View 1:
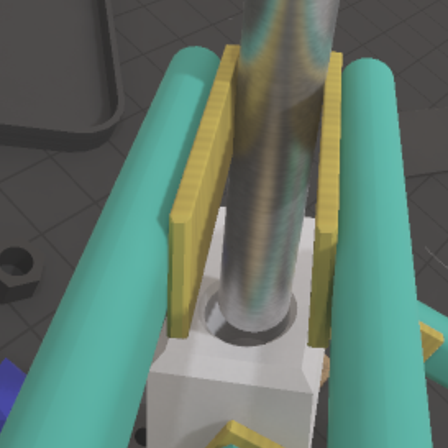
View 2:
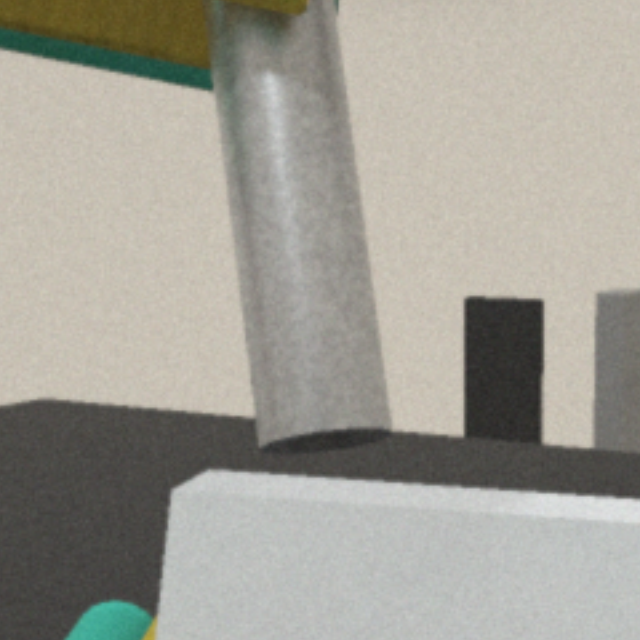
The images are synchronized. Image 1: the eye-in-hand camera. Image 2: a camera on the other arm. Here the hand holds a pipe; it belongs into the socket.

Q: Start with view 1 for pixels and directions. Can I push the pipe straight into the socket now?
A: Not yet. Swing the pipe's back end 2° left and 13° away from the camera, pivoting on its leading end. Move the pipe 0.3 cm away from the camera. Then slide it straight in.
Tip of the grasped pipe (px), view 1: (254, 298)
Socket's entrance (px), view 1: (248, 307)
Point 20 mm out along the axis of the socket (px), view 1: (253, 204)
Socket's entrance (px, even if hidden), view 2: (356, 502)
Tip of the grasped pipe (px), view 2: (326, 441)
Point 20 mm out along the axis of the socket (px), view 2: (377, 270)
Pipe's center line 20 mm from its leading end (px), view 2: (295, 206)
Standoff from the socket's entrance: 0.5 cm
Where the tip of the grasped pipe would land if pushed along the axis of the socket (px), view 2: (321, 497)
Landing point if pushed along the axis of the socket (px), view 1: (252, 321)

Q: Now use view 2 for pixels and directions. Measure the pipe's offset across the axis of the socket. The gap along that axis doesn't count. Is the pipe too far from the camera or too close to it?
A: Too close to the camera, by 1 mm.

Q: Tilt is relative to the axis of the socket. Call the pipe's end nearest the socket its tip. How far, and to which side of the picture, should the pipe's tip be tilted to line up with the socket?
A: 13° to the left

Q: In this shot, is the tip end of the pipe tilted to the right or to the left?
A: It's tilted to the right.
